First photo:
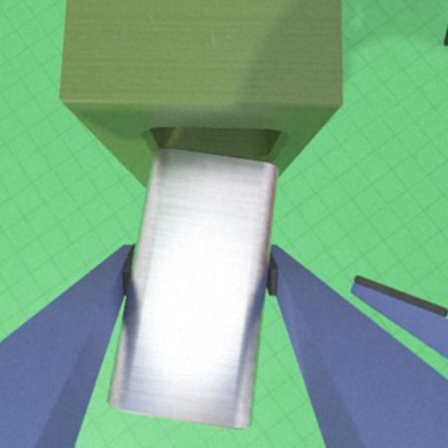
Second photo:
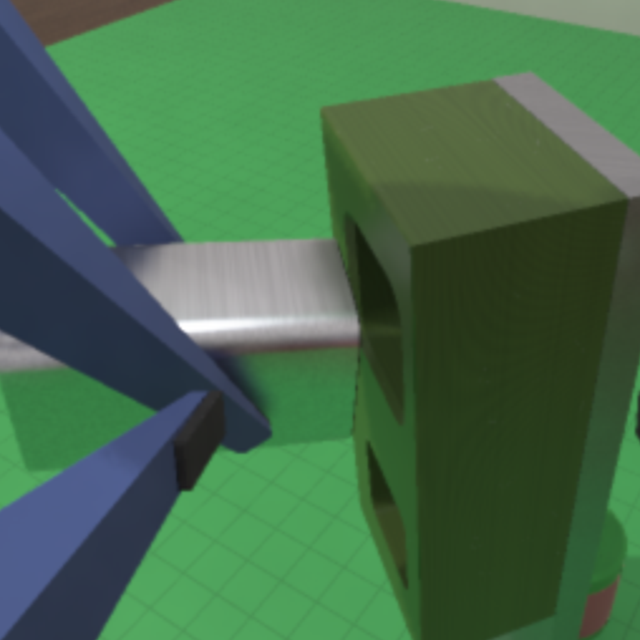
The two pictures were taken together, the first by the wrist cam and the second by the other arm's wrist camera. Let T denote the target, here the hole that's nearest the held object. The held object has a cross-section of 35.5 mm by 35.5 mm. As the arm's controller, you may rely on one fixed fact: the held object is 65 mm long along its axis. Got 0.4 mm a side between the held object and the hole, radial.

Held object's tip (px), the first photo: (213, 174)
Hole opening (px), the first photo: (214, 148)
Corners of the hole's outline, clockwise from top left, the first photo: (145, 128), (286, 131), (266, 163), (162, 161)
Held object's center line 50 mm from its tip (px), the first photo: (189, 343)
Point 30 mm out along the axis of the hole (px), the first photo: (212, 248)
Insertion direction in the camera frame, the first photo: [0.03, -0.99, 0.13]
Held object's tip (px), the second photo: (343, 337)
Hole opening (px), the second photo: (373, 318)
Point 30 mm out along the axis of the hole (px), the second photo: (239, 350)
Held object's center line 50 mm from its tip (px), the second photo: (104, 354)
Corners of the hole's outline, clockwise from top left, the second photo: (344, 209), (397, 300), (402, 428), (355, 331)
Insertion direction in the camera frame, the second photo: [0.93, -0.23, 0.28]
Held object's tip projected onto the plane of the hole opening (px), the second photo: (374, 329)
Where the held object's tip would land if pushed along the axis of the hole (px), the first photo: (214, 151)
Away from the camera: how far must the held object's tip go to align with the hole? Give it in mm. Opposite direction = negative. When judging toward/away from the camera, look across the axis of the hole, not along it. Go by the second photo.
-2.3
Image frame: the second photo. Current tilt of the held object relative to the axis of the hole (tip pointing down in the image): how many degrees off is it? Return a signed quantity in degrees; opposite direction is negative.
10
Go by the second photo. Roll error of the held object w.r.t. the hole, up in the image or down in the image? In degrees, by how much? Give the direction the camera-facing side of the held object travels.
Down, 2°
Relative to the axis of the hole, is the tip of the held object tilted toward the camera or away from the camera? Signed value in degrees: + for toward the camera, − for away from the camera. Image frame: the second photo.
0
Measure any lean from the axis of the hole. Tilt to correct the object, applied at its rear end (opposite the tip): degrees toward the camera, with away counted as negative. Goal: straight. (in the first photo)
-7°
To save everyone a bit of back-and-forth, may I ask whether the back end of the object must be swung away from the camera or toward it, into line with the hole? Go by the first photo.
Away
